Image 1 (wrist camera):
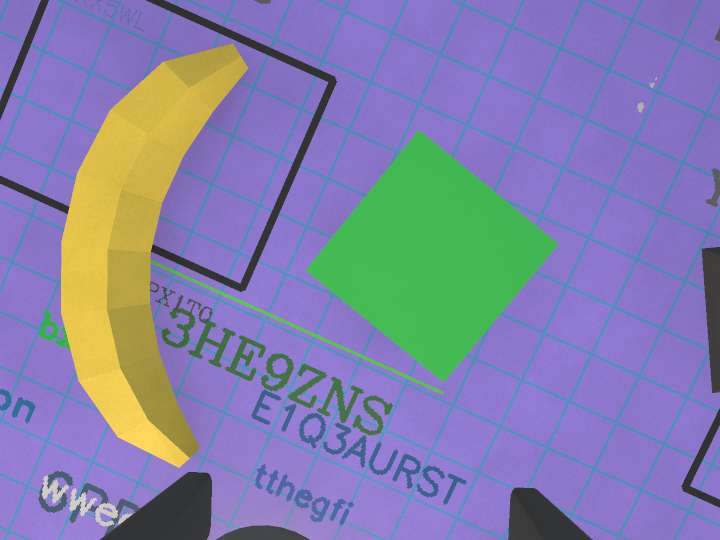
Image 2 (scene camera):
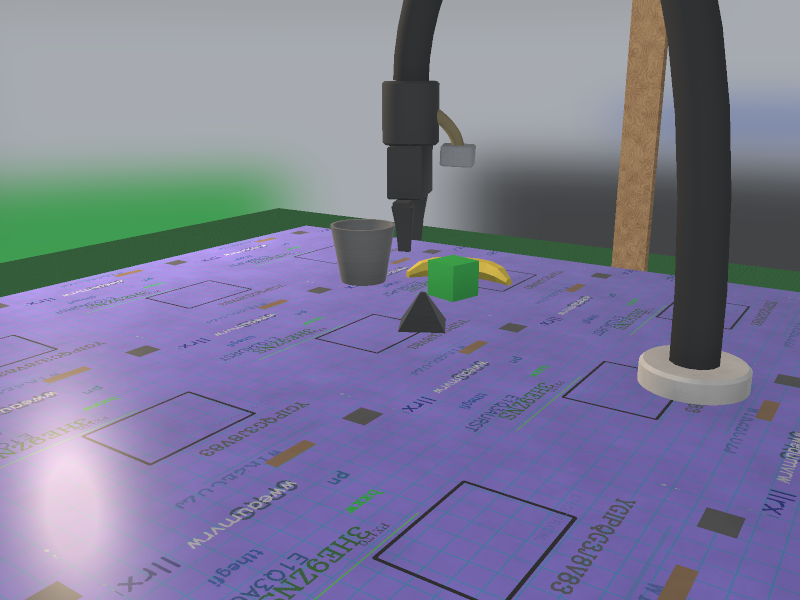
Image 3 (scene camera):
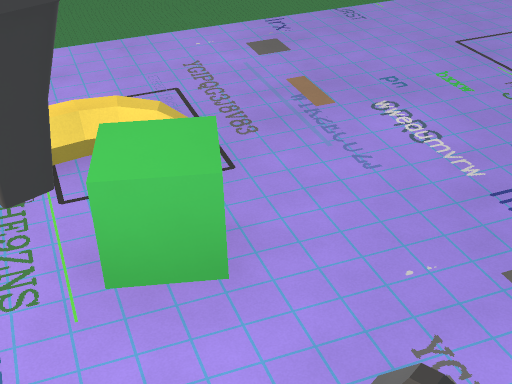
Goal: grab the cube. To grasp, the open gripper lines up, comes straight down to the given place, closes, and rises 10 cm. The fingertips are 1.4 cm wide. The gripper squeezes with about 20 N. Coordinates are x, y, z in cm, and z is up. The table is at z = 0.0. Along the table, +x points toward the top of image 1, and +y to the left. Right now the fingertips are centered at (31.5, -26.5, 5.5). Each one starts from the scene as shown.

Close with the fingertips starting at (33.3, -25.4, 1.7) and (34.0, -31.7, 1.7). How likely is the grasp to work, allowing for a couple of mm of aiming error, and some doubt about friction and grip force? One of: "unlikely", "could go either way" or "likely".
unlikely

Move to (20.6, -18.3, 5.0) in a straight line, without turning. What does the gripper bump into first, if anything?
The cup

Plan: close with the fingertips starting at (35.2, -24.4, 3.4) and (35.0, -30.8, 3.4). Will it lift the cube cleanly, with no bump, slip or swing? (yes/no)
no

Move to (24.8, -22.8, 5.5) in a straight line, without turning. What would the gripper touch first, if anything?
The cup

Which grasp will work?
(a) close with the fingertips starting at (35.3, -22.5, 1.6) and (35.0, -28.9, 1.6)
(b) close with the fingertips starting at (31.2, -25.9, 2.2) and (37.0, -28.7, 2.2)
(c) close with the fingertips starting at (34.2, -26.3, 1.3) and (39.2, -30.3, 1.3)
(c)

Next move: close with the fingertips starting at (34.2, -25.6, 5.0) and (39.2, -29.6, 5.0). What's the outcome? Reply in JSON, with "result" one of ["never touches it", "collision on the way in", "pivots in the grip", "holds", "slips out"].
{"result": "never touches it"}

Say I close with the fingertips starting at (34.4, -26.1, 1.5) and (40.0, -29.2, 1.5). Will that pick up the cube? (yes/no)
yes

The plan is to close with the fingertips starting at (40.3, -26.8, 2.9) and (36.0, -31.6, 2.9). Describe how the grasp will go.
It's held firmly, and lifts cleanly.

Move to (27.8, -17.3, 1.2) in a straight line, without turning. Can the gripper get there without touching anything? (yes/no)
no

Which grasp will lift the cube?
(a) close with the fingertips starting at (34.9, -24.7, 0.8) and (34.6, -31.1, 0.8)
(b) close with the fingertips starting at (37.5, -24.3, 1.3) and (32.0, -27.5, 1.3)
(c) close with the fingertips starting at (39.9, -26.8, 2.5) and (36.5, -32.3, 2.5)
(c)
